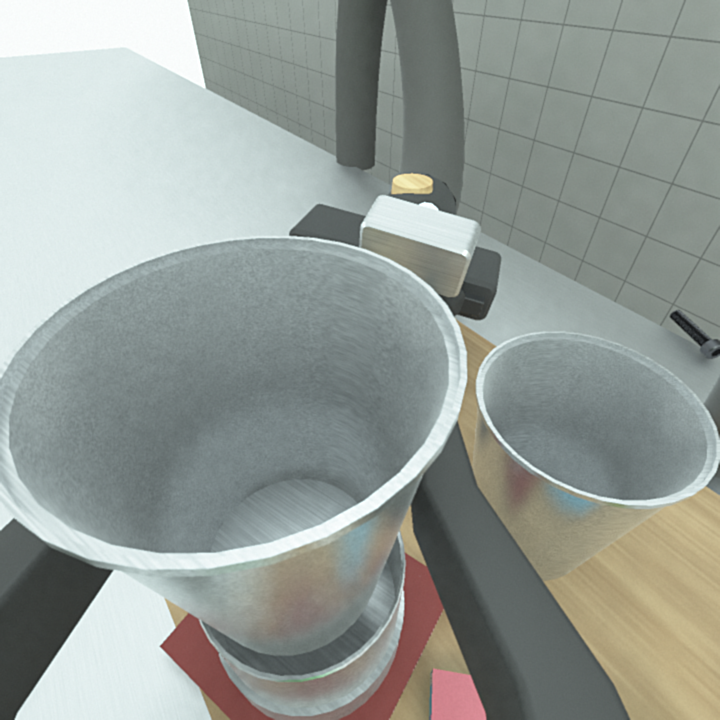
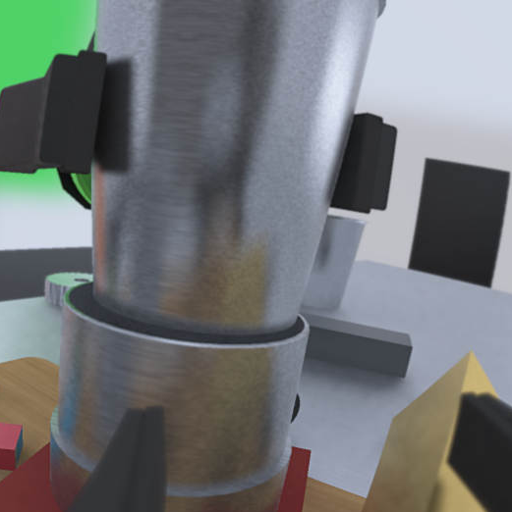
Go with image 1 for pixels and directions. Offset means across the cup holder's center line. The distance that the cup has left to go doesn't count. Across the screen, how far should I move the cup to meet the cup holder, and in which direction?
2.0 mm to the right
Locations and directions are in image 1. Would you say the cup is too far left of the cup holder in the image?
Yes
